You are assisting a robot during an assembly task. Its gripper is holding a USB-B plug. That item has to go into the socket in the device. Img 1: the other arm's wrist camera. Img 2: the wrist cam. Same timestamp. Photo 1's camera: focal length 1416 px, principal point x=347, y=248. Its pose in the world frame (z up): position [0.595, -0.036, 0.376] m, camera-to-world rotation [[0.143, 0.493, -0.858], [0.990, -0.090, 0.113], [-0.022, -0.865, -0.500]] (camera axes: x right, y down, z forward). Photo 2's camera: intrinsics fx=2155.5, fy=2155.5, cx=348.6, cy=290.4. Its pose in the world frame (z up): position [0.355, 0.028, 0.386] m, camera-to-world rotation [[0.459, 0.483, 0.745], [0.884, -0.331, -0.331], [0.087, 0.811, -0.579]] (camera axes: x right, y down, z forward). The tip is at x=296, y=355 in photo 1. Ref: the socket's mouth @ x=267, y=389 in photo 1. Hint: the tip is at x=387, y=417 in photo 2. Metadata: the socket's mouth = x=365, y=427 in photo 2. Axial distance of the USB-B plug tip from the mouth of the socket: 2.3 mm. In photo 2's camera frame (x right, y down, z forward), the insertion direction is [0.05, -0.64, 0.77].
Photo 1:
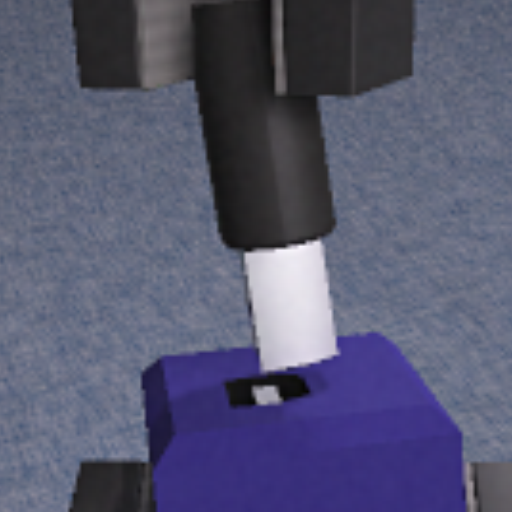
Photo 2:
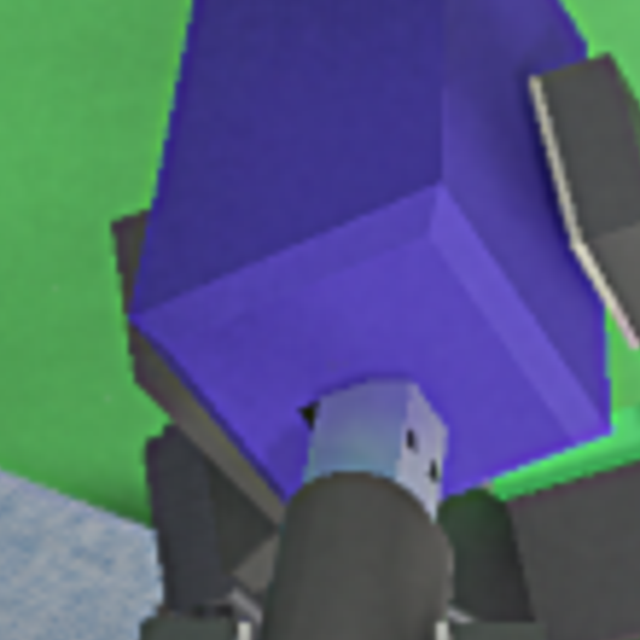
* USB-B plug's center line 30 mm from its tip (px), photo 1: x=248, y=42
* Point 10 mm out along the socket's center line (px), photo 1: x=258, y=286
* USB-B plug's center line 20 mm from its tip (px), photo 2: x=356, y=617
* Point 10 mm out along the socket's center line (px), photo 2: x=359, y=519
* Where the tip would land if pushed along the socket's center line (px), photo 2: x=388, y=396
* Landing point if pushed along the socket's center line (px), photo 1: x=298, y=379
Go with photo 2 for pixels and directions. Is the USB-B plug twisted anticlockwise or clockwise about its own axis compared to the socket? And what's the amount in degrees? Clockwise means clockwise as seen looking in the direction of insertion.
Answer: Clockwise, 1.0°
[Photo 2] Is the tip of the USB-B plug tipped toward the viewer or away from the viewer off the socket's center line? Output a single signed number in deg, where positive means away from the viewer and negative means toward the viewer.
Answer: -1.3
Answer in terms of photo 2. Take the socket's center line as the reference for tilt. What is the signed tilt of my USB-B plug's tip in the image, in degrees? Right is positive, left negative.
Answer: 4.1°
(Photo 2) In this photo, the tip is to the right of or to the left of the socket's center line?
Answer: Right
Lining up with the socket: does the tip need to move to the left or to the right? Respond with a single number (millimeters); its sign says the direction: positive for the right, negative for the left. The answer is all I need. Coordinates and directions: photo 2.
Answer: -2
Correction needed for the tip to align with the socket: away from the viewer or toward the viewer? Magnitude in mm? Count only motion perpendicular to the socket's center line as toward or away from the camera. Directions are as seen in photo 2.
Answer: Away, 3 mm
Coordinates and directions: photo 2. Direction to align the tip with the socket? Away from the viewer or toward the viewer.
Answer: Away
